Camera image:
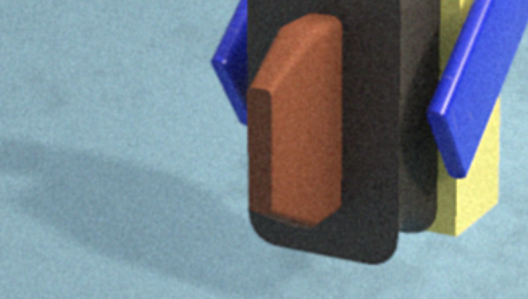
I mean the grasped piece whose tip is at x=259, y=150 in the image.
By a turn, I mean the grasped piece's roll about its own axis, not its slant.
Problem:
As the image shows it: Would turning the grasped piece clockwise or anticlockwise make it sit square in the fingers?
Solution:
clockwise
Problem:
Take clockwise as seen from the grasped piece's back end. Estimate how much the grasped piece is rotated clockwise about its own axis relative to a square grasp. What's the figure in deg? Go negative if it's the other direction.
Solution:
5
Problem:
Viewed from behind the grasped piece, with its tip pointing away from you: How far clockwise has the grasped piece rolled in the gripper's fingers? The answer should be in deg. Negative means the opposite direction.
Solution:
5
